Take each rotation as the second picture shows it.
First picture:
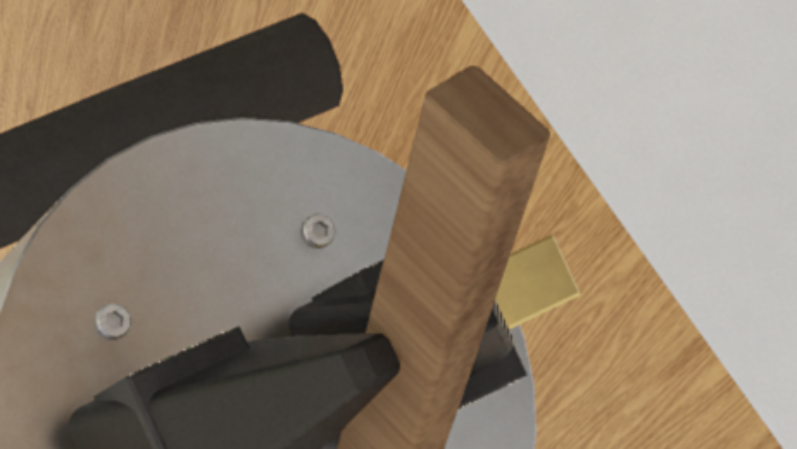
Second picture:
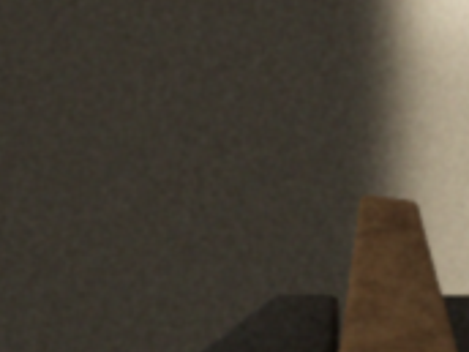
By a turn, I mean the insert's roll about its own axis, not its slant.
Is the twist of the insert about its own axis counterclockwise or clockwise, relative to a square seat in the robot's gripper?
clockwise
